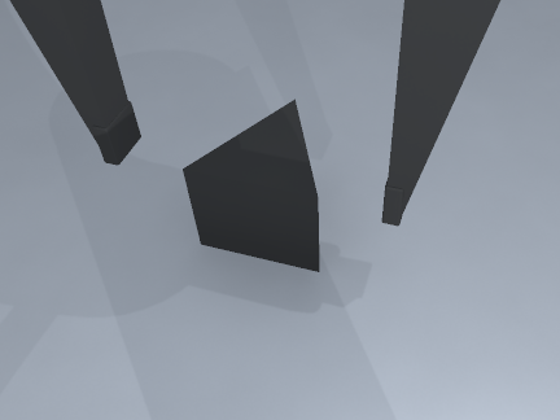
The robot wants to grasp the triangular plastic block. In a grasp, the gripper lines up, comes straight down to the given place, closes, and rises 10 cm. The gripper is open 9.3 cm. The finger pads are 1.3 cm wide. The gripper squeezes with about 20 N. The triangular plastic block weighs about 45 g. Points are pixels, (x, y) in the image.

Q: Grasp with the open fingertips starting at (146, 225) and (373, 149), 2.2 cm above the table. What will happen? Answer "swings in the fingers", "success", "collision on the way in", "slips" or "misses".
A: success
